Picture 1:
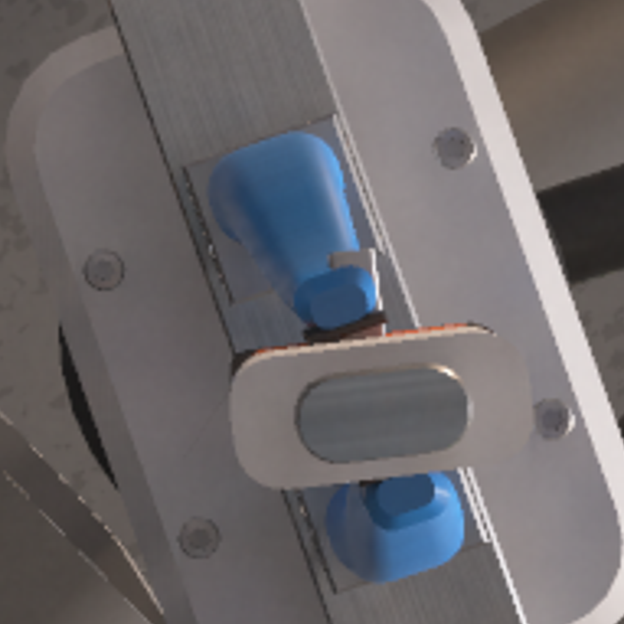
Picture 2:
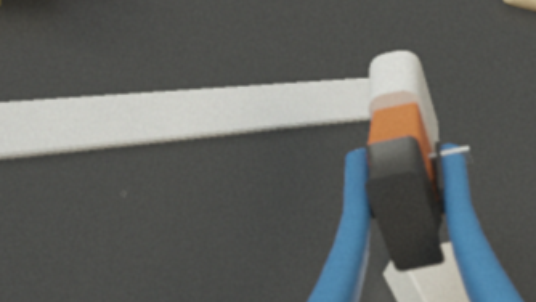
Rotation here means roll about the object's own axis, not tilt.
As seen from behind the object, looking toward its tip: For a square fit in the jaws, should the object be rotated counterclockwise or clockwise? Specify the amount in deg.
12° clockwise
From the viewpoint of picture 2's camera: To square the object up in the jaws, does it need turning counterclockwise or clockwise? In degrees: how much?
12° clockwise
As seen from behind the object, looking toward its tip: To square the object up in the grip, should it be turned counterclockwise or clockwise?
Clockwise
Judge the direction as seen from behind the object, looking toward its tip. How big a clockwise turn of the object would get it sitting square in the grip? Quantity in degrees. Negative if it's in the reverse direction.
12
